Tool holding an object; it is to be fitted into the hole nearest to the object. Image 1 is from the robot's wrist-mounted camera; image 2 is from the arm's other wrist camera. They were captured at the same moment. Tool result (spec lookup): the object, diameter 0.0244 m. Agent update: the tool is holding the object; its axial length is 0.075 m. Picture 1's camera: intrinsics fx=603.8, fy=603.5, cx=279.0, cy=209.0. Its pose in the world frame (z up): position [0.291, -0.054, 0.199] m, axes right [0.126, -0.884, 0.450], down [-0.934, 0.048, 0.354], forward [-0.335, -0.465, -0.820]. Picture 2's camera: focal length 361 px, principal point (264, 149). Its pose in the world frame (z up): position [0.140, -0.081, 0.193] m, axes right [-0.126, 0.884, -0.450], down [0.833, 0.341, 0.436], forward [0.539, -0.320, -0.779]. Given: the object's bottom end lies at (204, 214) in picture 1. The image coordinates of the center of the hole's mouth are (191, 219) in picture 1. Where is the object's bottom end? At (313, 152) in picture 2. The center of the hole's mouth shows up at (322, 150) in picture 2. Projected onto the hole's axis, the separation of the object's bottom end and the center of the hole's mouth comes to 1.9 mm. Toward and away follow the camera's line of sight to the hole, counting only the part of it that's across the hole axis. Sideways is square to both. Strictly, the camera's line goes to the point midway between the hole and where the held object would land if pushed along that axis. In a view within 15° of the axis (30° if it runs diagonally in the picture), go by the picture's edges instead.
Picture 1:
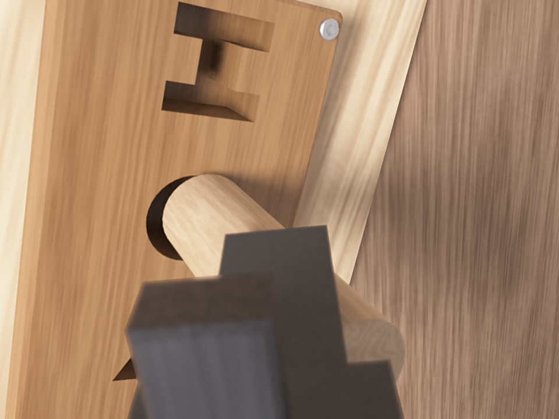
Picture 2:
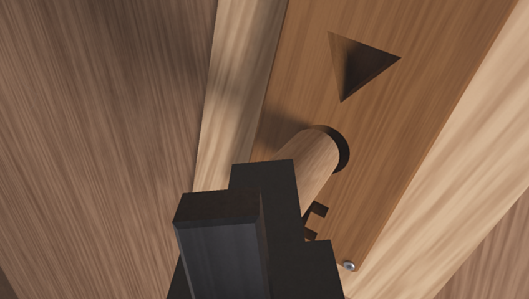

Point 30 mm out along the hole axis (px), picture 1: (232, 264)
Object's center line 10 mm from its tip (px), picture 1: (218, 229)
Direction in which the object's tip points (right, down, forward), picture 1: [-0.46, -0.39, 0.80]
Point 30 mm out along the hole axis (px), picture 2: (298, 182)
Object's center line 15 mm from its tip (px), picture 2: (302, 166)
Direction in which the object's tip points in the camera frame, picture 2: [0.46, -0.40, 0.79]
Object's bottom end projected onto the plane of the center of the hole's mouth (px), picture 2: (315, 151)
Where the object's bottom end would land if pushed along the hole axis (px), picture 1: (202, 212)

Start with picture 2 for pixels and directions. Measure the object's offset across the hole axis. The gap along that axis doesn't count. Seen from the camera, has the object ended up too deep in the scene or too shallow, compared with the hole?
Too deep

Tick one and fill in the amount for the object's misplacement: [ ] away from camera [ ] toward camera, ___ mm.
Away from camera, 2.8 mm

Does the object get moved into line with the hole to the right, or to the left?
right

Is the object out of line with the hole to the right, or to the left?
left
